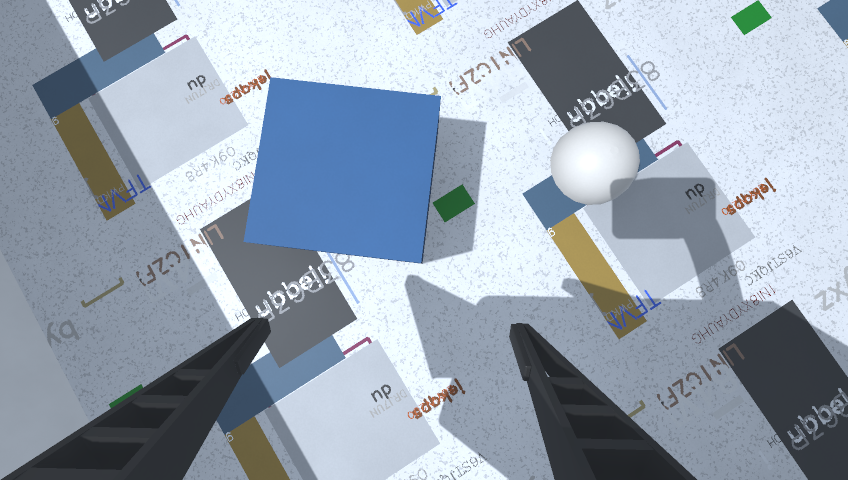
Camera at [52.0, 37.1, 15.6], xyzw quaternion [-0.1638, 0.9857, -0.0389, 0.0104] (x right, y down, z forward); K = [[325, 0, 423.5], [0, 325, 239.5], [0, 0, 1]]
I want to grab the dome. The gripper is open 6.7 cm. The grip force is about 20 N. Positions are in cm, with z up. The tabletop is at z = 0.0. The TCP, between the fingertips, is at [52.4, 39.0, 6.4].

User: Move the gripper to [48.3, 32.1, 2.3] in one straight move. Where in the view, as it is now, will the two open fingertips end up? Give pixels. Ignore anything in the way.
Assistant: [468, 180] and [629, 183]

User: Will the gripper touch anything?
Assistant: Yes

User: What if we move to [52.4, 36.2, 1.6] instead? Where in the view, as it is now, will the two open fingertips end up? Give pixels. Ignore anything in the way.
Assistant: [346, 243] and [500, 246]

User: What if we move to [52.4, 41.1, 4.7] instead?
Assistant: [272, 376] and [477, 380]

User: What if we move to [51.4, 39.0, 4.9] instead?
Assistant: [321, 326] and [528, 331]

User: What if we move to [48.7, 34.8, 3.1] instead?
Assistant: [439, 235] and [613, 238]
